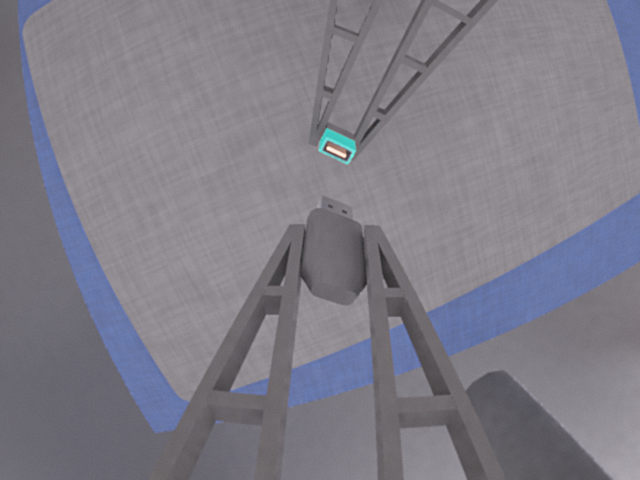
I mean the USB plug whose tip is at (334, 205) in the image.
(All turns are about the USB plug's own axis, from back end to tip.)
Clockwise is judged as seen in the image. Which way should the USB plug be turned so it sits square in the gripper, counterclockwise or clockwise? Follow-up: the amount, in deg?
Counterclockwise, 24 degrees

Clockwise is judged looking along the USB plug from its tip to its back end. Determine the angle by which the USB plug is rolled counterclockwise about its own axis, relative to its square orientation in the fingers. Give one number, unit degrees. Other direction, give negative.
24
